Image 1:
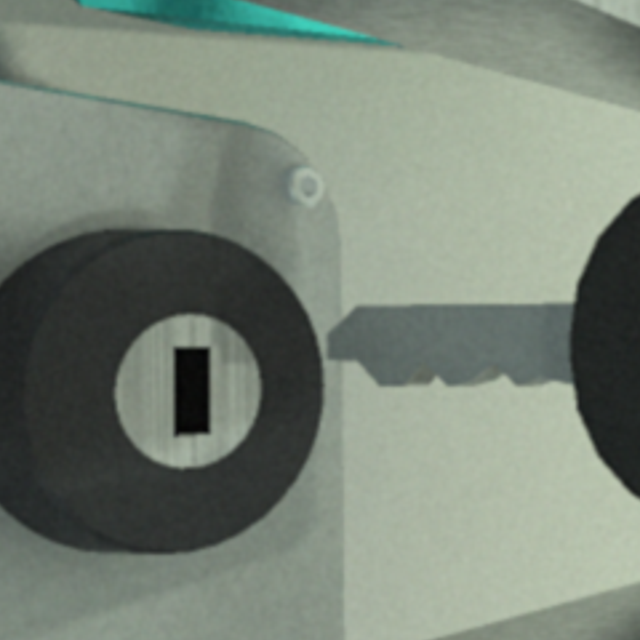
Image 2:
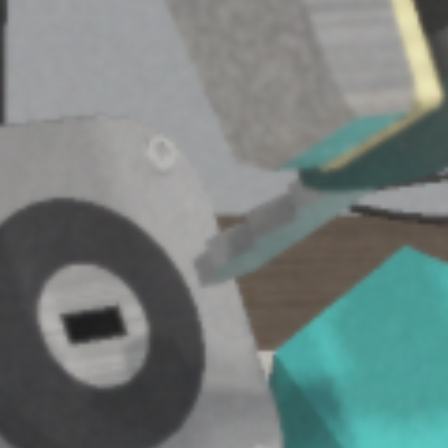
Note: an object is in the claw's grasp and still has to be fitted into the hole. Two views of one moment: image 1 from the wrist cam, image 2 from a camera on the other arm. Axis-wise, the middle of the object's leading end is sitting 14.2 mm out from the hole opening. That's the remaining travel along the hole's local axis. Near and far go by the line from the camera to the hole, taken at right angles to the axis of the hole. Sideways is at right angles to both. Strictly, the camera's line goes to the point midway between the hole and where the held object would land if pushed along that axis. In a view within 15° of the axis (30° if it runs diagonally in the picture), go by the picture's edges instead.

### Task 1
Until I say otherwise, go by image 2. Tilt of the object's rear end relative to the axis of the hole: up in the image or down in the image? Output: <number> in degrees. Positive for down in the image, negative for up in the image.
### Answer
-1

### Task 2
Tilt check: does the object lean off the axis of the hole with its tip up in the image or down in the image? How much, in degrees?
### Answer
down, 1°

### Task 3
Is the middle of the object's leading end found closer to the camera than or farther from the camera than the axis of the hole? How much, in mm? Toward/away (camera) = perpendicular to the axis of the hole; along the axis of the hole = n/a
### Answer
farther, 3.3 mm

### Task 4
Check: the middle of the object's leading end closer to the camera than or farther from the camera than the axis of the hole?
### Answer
farther
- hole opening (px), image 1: (191, 391)
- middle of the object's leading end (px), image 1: (340, 347)
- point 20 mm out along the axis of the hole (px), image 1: (396, 392)
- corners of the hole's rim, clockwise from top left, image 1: (172, 346), (209, 346), (210, 434), (173, 437)
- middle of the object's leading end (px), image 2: (204, 273)
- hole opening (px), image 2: (94, 325)
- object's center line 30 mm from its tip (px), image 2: (401, 137)
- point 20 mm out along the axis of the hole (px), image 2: (208, 250)
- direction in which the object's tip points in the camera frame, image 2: [-0.46, 0.25, 0.85]
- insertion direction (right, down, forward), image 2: [-0.47, 0.23, 0.85]
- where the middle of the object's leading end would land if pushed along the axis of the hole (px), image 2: (124, 324)
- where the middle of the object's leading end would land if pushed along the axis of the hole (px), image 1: (196, 347)
